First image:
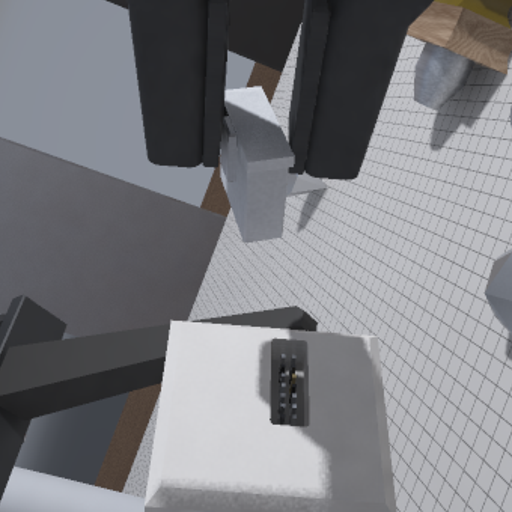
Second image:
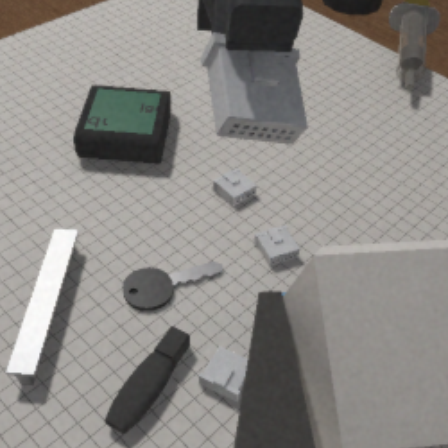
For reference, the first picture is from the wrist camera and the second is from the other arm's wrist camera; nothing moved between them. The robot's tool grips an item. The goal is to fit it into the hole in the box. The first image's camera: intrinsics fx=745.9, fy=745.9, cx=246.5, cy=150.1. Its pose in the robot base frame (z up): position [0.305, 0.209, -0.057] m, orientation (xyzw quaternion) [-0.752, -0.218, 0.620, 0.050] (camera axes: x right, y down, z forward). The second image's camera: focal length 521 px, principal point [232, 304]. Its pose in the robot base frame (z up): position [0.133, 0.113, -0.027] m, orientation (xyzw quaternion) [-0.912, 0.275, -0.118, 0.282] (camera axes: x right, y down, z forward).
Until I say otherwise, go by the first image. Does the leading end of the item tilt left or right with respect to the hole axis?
right

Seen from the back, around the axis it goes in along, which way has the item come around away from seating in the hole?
Counterclockwise

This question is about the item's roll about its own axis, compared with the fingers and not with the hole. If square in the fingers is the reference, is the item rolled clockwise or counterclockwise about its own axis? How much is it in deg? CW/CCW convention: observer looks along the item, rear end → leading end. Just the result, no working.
17° counterclockwise

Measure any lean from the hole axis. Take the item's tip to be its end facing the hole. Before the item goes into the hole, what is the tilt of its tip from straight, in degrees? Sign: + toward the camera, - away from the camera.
+2°

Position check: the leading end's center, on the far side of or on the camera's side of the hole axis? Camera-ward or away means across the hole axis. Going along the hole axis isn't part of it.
far side

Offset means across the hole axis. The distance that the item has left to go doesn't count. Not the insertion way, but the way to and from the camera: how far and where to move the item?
13.6 mm closer to the camera
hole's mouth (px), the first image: [289, 380]
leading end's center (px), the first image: [250, 205]
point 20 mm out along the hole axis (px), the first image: [303, 310]
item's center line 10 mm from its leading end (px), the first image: [252, 159]
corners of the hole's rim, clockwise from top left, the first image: [271, 338], [307, 340], [309, 427], [269, 424]
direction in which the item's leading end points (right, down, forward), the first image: [-0.04, 0.78, 0.62]
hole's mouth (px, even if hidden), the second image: [343, 281]
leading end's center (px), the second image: [262, 132]
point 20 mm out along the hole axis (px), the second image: [328, 190]
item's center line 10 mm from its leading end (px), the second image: [255, 86]
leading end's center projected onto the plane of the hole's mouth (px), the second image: [281, 270]
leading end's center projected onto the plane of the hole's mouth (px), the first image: [239, 309]

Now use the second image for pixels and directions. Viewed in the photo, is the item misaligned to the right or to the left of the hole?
Left

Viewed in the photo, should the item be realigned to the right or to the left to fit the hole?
Right
